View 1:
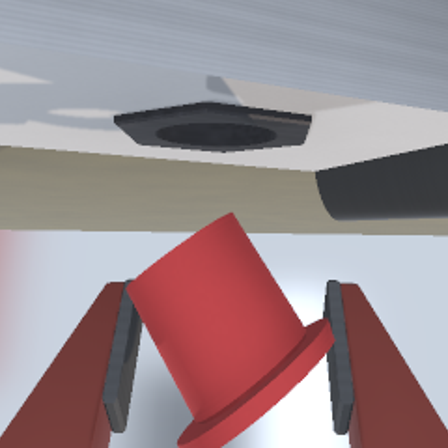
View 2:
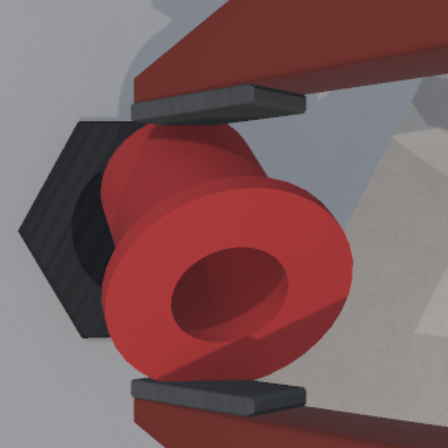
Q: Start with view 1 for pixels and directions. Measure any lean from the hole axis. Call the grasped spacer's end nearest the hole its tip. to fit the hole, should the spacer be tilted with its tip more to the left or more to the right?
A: right
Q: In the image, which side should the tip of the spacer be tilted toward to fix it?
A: Right
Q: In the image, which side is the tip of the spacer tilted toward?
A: Left
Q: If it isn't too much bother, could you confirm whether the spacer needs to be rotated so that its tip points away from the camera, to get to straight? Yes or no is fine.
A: No
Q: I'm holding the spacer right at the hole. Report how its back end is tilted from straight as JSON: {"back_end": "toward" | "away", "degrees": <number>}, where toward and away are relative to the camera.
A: {"back_end": "toward", "degrees": 4}
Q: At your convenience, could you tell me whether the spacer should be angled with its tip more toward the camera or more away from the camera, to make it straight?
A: Toward
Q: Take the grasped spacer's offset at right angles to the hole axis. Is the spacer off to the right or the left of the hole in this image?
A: The left
